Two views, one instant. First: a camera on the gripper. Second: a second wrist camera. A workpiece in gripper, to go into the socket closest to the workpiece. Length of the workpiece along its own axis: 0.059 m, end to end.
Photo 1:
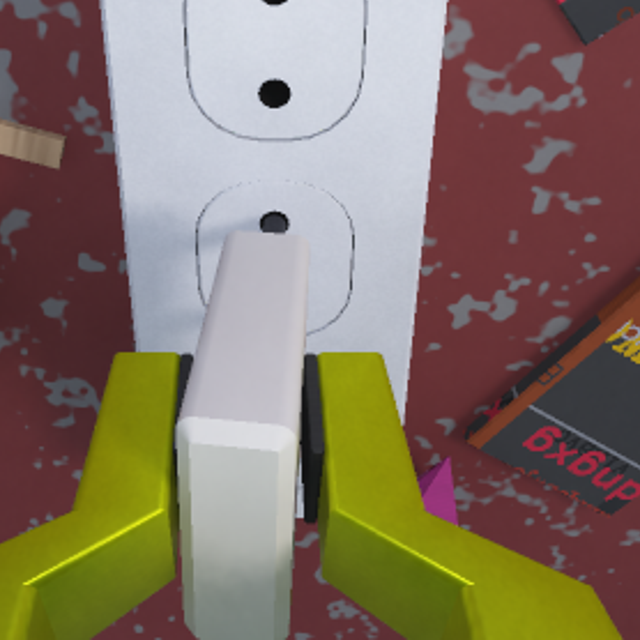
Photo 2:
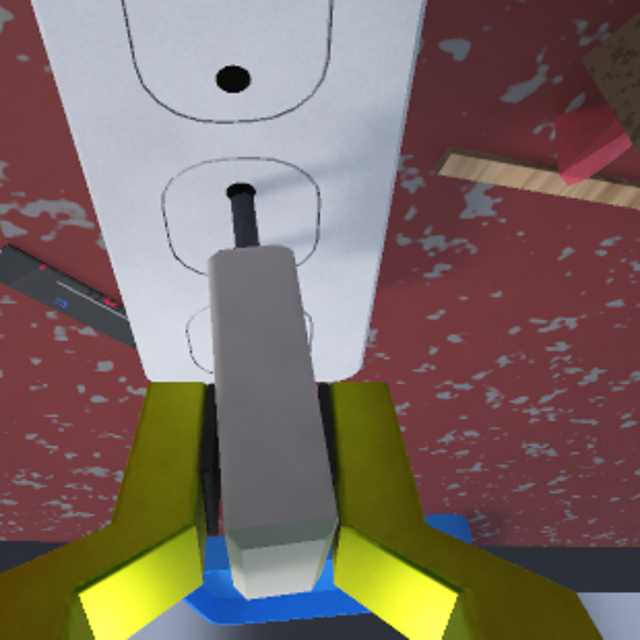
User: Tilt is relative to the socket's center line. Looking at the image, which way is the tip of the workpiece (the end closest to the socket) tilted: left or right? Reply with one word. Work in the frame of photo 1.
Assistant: right
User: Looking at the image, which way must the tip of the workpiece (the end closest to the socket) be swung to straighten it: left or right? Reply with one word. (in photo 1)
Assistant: left
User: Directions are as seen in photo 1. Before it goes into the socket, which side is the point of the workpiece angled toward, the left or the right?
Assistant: It's angled toward the right.
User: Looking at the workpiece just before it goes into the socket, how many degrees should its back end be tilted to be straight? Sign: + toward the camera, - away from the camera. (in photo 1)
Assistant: -3.0°
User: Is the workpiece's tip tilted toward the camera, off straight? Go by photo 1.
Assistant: No.
